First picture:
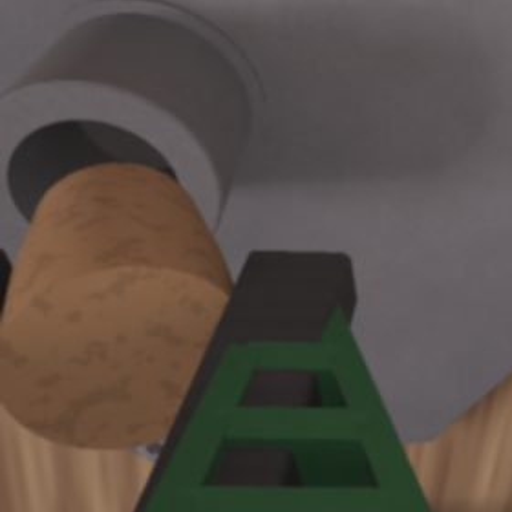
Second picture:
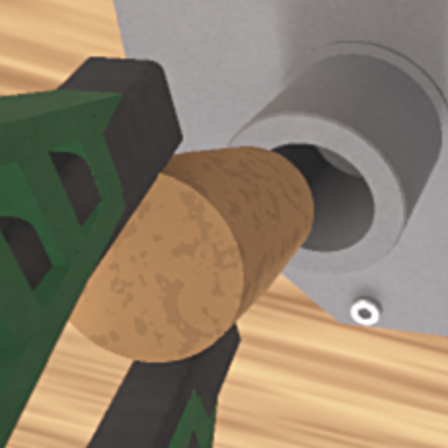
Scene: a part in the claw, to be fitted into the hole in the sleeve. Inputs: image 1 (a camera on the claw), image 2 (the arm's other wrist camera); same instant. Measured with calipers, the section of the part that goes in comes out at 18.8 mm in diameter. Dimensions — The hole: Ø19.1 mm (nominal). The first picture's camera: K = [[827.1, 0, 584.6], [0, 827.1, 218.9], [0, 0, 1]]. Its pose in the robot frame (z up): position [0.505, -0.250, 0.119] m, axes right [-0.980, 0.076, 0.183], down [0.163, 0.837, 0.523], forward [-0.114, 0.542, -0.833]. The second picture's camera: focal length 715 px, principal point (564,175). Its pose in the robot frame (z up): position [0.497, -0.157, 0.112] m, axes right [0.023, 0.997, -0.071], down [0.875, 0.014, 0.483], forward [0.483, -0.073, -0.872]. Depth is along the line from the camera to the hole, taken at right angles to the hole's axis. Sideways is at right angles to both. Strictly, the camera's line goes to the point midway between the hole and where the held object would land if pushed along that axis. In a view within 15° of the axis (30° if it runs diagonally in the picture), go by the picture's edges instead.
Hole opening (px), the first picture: (96,190)
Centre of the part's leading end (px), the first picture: (120,228)
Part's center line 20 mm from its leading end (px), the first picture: (129,337)
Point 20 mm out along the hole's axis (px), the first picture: (36,288)
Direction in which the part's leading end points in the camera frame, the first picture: [-0.46, -0.49, 0.74]
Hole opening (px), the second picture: (312,199)
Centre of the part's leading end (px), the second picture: (253,206)
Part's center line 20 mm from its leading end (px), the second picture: (164,256)
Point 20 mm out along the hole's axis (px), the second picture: (251,281)
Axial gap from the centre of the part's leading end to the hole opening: 13 mm
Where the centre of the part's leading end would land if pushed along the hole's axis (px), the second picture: (293,159)
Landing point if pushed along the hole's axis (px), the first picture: (150,172)

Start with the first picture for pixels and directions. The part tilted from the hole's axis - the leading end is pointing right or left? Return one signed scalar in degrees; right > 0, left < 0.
-13.8

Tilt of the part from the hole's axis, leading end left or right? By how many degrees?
Left, 13.8 degrees

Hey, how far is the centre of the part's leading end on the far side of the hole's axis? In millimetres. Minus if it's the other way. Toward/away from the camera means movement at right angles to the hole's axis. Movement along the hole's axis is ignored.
-6

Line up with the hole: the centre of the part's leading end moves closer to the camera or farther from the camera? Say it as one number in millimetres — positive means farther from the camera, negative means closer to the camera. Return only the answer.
6

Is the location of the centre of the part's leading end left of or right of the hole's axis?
Right

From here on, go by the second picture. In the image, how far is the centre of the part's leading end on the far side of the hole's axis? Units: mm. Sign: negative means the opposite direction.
-4

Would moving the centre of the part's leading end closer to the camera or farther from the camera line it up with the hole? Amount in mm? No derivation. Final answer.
Farther, 4 mm
